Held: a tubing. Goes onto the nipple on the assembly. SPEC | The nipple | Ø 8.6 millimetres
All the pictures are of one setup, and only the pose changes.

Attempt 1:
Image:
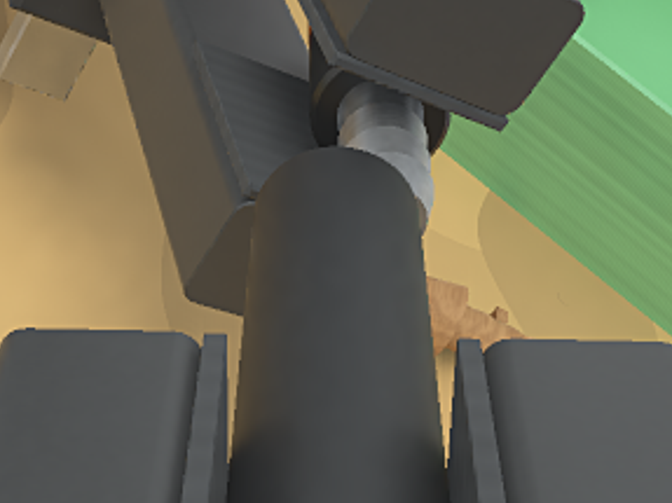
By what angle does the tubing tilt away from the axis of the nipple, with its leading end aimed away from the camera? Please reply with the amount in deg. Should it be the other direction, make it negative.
2

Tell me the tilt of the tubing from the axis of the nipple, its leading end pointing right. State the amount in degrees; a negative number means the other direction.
1

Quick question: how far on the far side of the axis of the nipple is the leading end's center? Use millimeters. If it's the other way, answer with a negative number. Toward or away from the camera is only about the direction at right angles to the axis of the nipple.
-0.6

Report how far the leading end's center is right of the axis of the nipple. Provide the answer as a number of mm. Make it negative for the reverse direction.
-4.7
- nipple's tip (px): (389, 220)
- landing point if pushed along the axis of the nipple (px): (336, 217)
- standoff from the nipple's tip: 0.4 mm

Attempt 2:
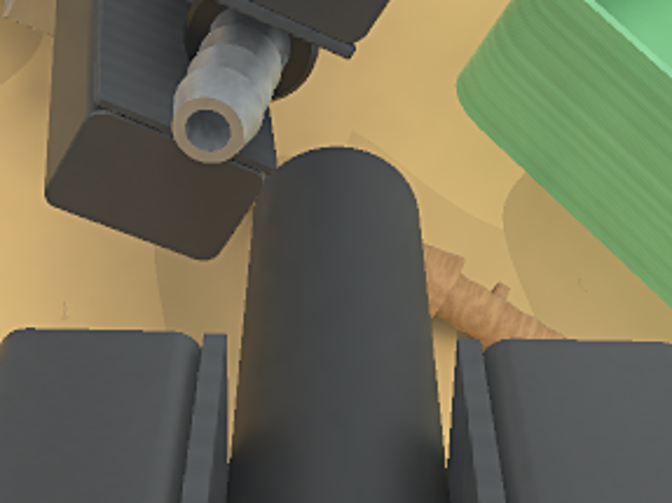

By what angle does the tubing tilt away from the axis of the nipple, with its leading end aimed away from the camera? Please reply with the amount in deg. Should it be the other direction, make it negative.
4

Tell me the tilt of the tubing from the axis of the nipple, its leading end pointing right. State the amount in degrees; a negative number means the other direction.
-7

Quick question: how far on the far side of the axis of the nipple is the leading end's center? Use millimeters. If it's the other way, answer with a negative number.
0.0

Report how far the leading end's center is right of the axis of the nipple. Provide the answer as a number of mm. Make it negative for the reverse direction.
13.6
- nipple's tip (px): (207, 130)
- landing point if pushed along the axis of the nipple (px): (346, 183)
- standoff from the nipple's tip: 6.8 mm

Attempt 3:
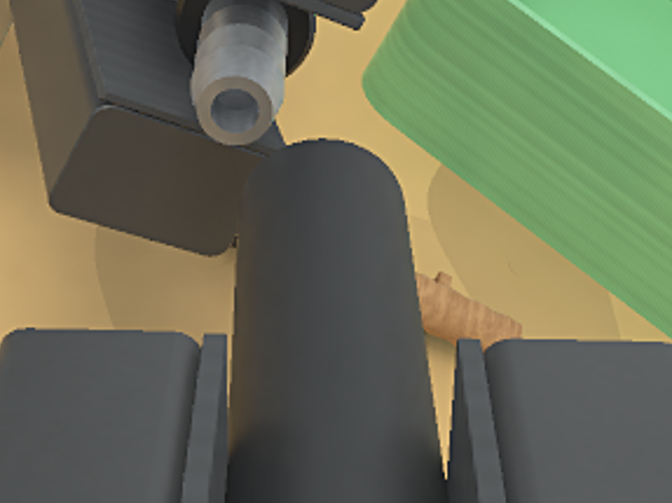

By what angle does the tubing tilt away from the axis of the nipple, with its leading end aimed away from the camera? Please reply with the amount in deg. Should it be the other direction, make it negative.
-1

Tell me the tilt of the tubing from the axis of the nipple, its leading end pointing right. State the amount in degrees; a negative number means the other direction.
-1

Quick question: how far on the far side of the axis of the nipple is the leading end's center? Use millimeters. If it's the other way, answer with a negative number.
7.1

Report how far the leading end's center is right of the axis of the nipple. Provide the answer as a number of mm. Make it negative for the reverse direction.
8.1
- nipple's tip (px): (234, 111)
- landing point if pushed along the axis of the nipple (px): (321, 187)
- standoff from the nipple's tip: 4.6 mm

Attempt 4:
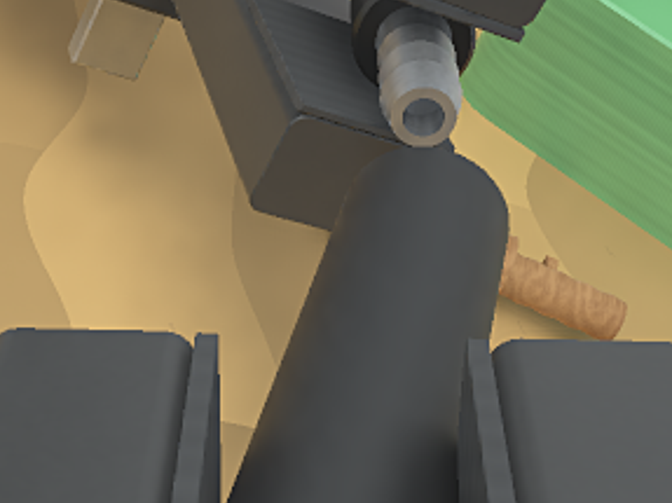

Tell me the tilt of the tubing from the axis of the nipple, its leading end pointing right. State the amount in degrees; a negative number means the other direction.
11

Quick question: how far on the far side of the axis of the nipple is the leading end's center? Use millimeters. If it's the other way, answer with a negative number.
-1.6

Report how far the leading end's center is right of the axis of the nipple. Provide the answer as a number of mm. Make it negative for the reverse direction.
-0.9
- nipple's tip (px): (423, 117)
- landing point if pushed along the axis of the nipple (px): (412, 104)
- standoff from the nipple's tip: 24.1 mm

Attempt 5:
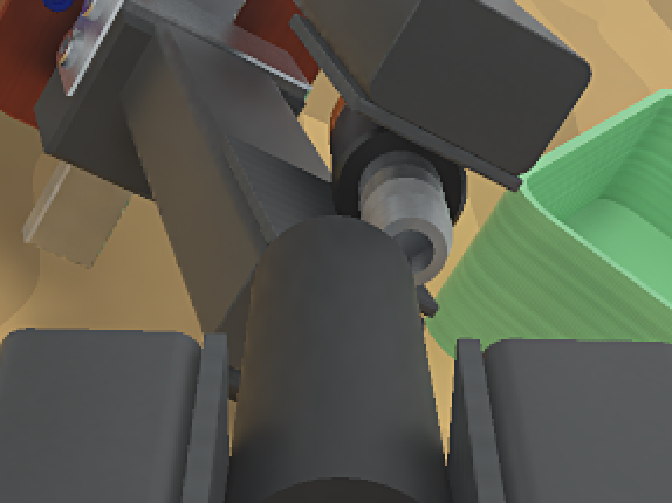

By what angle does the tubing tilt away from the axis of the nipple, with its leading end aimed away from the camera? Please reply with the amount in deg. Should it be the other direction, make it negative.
0

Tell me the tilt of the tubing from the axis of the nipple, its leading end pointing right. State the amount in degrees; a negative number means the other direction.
0

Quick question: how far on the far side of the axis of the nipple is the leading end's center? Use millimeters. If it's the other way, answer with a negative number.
1.8

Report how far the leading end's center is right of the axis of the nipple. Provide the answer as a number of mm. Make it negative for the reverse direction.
-7.3
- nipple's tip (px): (410, 252)
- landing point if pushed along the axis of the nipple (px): (333, 277)
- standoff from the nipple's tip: 3.8 mm

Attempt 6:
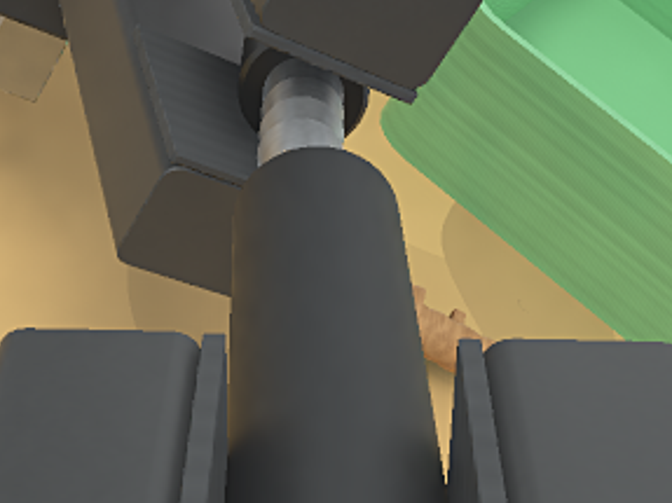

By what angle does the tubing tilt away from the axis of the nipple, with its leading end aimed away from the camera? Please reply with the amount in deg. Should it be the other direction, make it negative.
0

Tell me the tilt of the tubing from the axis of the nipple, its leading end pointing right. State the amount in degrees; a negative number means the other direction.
-2

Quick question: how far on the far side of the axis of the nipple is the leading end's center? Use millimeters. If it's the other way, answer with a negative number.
-2.0

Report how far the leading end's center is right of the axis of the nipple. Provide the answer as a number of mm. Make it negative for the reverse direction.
1.6
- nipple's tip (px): (299, 180)
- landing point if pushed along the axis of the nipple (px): (317, 161)
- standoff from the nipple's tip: 11.4 mm

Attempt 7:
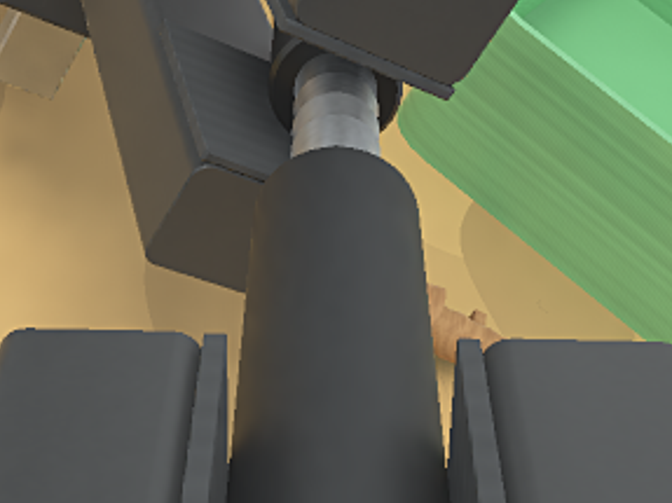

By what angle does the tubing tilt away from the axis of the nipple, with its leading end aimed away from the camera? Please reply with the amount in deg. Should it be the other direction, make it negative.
0

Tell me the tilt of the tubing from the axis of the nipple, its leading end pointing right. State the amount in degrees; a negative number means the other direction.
0

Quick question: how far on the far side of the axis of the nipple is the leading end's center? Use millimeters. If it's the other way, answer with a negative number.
0.0

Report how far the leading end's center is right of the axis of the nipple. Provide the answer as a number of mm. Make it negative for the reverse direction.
0.0
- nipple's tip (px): (335, 178)
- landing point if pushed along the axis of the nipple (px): (335, 178)
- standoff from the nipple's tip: 8.1 mm

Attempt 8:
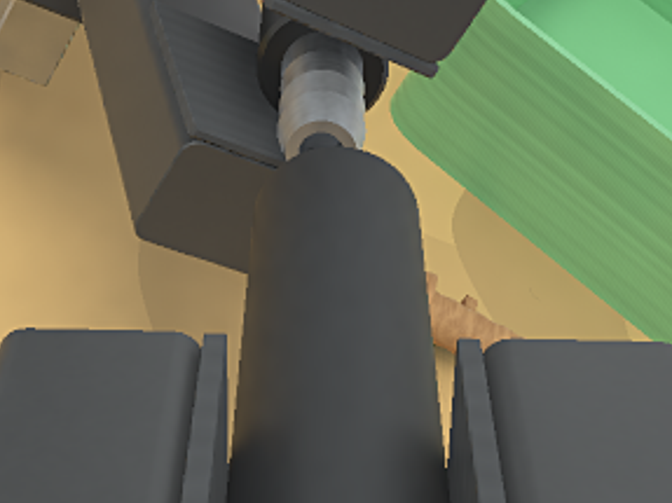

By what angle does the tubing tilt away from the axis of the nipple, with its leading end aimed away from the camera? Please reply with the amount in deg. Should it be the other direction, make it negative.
0

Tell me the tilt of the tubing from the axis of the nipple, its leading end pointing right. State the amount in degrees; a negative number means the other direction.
0

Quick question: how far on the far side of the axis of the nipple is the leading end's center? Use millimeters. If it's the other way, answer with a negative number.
1.0

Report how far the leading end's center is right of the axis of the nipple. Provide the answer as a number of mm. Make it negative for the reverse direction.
1.4
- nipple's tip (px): (321, 153)
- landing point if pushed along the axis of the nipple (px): (335, 162)
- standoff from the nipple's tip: 11.4 mm
